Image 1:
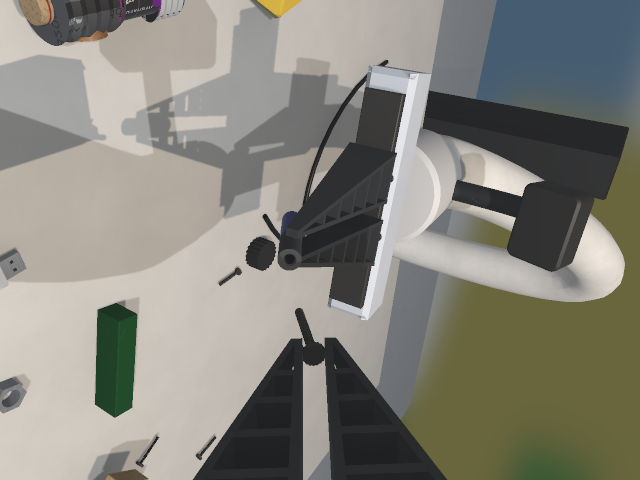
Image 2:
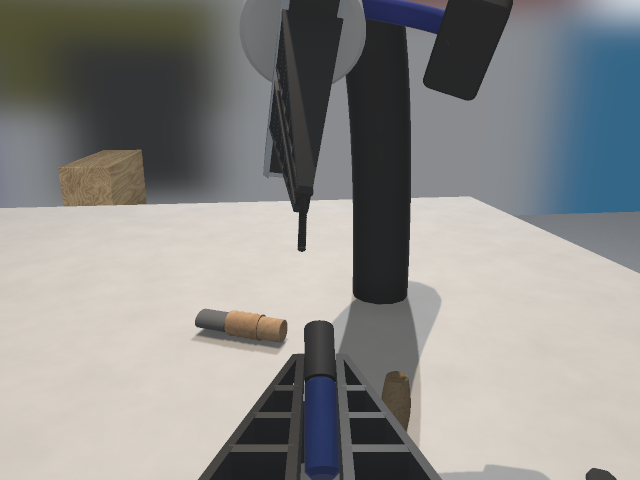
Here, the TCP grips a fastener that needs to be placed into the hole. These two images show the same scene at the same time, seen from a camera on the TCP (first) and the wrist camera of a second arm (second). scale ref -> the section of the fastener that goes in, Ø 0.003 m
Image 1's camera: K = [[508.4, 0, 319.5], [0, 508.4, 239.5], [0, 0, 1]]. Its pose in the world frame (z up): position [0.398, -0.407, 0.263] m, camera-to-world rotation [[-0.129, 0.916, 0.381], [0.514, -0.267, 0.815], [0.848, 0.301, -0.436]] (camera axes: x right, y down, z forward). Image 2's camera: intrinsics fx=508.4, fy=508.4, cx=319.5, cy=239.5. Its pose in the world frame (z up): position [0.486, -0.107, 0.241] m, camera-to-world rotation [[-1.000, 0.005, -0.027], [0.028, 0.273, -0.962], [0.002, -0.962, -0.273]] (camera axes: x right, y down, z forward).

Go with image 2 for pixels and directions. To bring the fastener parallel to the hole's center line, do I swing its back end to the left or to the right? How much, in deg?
Left, 2°
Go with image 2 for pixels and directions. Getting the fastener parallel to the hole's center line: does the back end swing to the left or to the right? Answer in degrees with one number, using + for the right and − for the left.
-2
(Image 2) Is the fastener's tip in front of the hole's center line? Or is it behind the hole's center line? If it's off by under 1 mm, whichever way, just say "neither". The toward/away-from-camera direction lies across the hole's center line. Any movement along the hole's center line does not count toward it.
In front
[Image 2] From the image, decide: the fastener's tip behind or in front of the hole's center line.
In front
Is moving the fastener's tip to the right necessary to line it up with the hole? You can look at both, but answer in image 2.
Yes
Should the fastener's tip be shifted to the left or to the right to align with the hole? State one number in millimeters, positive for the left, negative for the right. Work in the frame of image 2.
-5.5
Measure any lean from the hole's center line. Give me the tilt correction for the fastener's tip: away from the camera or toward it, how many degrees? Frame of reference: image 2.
Toward the camera, 10°
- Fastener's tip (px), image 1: [298, 311]
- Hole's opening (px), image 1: [289, 259]
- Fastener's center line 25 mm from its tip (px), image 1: [313, 353]
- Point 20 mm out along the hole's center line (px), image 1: [287, 283]
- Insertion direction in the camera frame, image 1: [-0.03, -0.39, 0.92]
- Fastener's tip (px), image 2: [301, 249]
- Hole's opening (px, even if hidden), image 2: [319, 328]
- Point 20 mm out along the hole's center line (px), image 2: [317, 277]
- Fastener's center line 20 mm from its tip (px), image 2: [303, 202]
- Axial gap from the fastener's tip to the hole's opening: 28.6 mm
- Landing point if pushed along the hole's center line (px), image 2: [301, 320]
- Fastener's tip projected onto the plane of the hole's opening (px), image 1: [299, 273]
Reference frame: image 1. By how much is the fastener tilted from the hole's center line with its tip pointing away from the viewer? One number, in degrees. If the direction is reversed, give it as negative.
+1
